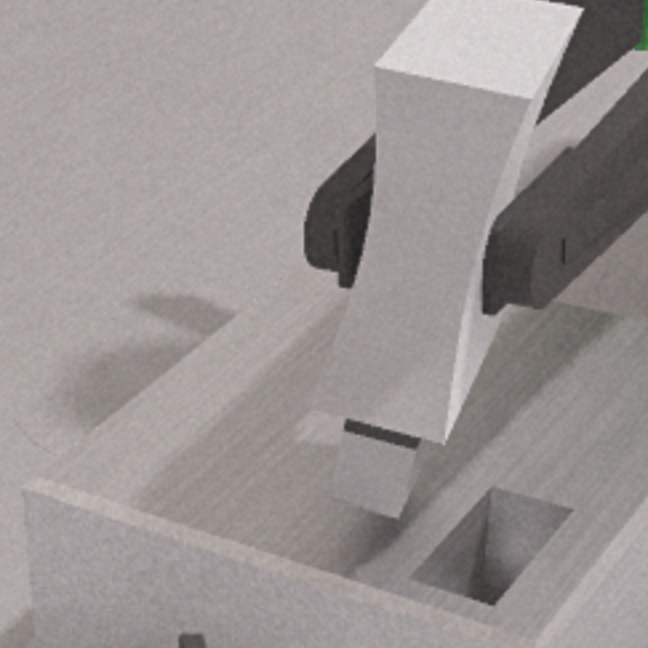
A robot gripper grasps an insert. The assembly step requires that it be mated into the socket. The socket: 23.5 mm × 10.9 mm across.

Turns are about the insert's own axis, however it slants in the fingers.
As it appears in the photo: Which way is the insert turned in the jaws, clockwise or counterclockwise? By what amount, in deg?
Counterclockwise, 14 degrees
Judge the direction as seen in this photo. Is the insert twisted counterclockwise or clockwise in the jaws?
Counterclockwise
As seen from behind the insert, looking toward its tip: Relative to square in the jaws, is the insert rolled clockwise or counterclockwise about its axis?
Counterclockwise
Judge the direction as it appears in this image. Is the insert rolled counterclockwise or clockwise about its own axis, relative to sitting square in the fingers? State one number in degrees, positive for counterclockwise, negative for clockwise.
14
